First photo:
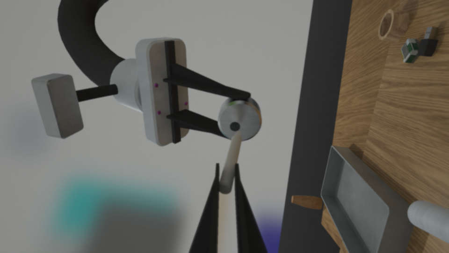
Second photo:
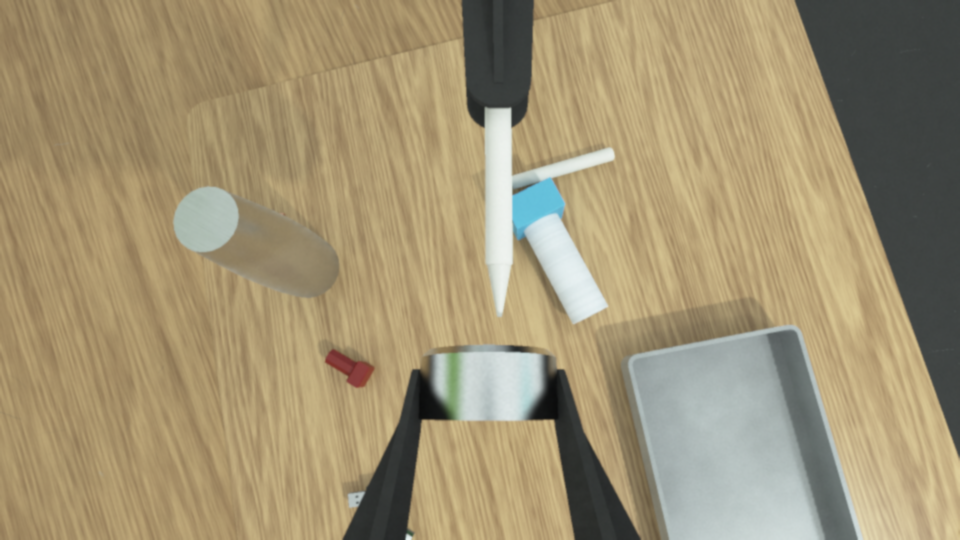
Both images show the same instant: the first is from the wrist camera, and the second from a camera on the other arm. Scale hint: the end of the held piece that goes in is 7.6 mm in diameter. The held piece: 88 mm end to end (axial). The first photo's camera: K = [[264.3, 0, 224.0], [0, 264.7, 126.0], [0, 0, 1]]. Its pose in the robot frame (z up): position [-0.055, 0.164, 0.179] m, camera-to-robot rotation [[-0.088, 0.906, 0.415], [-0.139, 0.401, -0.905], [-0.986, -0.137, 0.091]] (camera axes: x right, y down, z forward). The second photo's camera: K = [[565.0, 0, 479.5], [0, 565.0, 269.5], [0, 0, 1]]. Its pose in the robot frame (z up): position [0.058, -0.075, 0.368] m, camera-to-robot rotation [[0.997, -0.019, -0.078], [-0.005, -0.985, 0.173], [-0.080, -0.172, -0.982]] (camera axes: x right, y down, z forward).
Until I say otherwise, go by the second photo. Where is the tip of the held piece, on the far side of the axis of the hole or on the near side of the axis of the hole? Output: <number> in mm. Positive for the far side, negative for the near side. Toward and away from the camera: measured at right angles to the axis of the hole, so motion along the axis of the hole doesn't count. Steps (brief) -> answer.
The second photo: tip at (499, 316), hole at (502, 349)
The first photo: tip at (238, 130), hole at (234, 126)
Let g be the gap along the axis, d the offset away from the second photo's camera, and s the offset to the right in the second photo
s ≈ -1.0 mm
In the second photo it looks 10.5 mm out along the axis: 1.0 g - 0.1 d = 10.5
In the first photo it looks 4.0 mm across the axis (right is positive): 1.0 d + 0.02 s = 4.0
Solving: g = 10.9 mm, d = 4.0 mm
So: +4.0
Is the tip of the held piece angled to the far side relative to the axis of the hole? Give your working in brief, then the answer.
Tip at (499, 316)
50 mm back along its center line: (498, 167)
If it were straight, that would be at (498, 171)
The difference has a component of 4.8 px to the near side
At about 1.22 px/mm, that's 4.8 / 1.22 = 3.9 mm
Its rear end leans asin(3.9 / 50) = 4° that way, so its tip points to the far side
So: Yes
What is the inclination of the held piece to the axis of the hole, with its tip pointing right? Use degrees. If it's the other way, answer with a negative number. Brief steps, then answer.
Tip at (499, 316)
50 mm back along its center line: (498, 167)
If it were straight, that would be at (498, 171)
The difference has a component of 0.3 px right
At about 2.96 px/mm, that's 0.3 / 2.96 = 0.1 mm
Its rear end leans asin(0.1 / 50) = 0° that way
So: 0
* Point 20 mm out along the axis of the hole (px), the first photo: (234, 135)
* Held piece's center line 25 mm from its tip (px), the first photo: (235, 143)
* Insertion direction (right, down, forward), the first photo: [0.07, -0.41, 0.91]
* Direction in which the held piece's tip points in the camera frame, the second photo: [0.00, 0.99, -0.16]
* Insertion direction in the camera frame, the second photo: [0.00, 0.97, -0.24]
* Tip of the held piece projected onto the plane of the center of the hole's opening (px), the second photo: (499, 351)
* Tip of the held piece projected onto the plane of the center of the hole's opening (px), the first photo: (239, 126)
